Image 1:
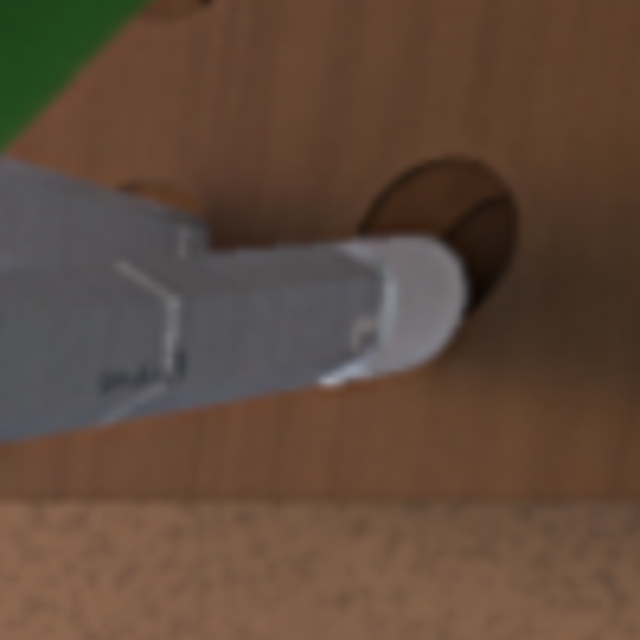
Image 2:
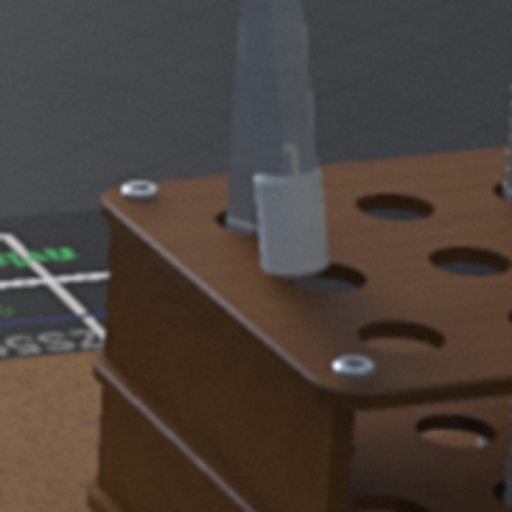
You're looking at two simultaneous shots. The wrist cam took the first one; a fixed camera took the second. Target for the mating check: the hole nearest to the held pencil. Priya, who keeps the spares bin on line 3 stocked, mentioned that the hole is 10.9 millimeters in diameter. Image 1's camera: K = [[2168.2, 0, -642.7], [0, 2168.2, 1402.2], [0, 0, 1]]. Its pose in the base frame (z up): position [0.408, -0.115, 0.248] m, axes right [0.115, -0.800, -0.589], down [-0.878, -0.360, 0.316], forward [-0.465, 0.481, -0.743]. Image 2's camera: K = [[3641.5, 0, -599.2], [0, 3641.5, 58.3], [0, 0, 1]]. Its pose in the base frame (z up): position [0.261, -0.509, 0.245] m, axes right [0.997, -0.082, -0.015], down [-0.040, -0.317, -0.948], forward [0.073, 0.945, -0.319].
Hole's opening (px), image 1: (433, 245)
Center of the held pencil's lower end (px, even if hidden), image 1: (405, 304)
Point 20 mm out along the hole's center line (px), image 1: (364, 220)
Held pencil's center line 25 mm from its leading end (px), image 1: (257, 324)
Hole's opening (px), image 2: (325, 276)
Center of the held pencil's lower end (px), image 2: (296, 271)
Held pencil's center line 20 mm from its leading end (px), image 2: (283, 126)
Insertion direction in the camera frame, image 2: [0.01, 0.95, 0.32]
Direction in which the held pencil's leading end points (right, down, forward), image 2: [0.13, 0.97, 0.22]
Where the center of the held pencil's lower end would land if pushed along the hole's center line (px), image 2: (295, 276)
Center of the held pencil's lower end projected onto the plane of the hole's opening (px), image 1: (407, 304)

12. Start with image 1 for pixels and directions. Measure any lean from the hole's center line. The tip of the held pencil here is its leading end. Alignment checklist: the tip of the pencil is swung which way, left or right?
right

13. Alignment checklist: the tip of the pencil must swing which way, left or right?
left

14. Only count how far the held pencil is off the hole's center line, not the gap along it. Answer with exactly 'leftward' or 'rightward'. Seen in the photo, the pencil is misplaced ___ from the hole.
leftward

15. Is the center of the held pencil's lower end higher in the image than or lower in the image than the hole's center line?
Lower

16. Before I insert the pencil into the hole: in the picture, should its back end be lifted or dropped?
Lifted

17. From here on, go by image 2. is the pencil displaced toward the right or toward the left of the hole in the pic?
toward the left

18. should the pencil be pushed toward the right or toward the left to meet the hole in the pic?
toward the right
